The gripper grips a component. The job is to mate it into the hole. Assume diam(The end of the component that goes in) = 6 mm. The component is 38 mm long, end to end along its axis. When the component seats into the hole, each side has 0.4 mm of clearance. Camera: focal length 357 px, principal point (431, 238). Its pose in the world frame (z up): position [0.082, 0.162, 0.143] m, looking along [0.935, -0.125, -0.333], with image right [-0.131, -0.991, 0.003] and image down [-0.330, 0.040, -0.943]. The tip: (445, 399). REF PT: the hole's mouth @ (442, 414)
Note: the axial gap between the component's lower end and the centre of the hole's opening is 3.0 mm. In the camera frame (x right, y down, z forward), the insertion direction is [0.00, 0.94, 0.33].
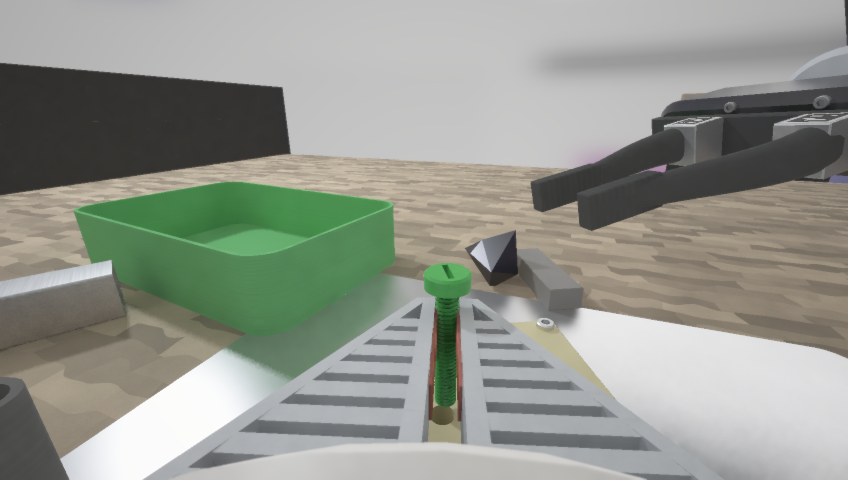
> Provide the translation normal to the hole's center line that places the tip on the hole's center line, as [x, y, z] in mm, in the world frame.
[-2.1, 1.1, 0.0]
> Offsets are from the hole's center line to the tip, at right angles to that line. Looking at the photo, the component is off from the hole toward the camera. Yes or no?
No
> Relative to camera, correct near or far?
Near
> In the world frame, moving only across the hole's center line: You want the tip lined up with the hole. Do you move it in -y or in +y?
+y
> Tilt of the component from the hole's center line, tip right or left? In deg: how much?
0 degrees
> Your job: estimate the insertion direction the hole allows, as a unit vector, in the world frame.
[0.00, 0.00, -1.00]
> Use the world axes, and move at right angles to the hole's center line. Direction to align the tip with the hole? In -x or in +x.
-x
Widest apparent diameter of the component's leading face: 21 px
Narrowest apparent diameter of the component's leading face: 16 px
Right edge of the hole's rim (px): (454, 415)
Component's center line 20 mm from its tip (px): (446, 336)
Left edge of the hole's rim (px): (429, 414)
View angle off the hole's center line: 44 degrees
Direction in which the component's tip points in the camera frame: [0.00, 0.94, 0.33]
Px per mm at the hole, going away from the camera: 3.0
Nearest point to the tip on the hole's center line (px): (442, 406)
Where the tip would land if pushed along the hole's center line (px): (445, 408)
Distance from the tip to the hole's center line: 2 mm
